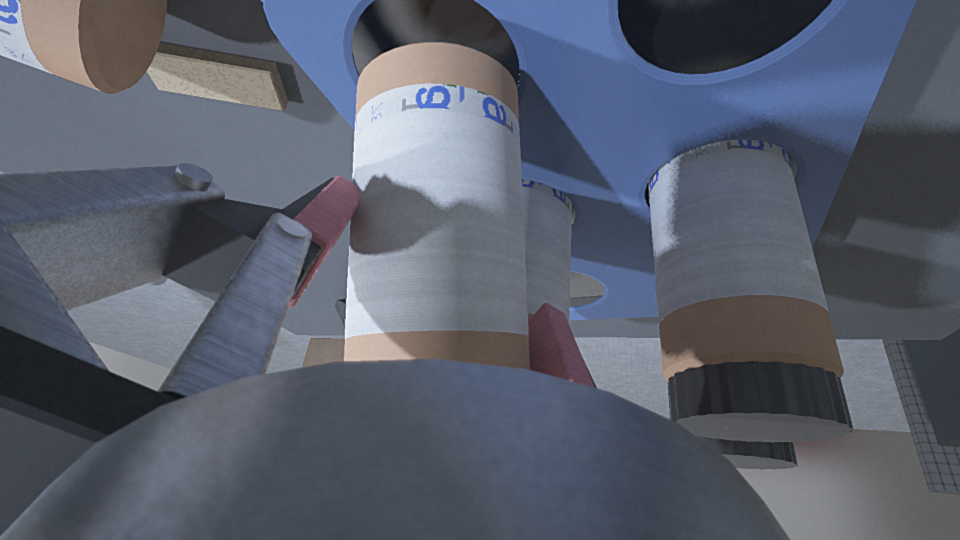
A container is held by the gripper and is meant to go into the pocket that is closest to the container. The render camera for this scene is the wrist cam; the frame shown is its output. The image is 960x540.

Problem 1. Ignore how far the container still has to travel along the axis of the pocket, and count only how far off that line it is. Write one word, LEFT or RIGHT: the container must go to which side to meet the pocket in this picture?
LEFT

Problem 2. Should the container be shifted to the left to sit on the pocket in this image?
Yes

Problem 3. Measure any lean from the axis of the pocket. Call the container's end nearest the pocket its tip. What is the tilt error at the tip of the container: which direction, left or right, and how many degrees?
Left, 11°

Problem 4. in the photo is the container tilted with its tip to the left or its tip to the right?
left

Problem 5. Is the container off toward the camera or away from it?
away

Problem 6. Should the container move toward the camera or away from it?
toward

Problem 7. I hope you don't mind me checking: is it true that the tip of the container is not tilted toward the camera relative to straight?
No

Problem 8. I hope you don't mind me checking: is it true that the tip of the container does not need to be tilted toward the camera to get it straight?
Yes
